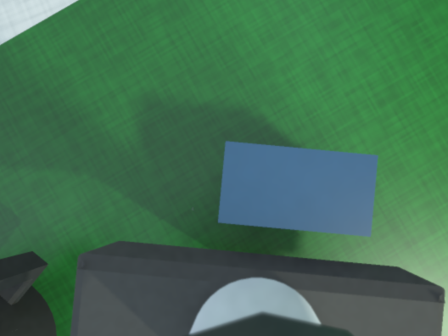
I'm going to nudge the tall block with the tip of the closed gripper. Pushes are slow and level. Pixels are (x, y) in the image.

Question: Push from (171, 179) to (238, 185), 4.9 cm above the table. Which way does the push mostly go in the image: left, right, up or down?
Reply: right

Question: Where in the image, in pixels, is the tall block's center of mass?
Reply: (286, 190)

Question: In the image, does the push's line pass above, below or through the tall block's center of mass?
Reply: Through it

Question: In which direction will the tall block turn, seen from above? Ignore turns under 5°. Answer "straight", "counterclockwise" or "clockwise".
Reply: straight
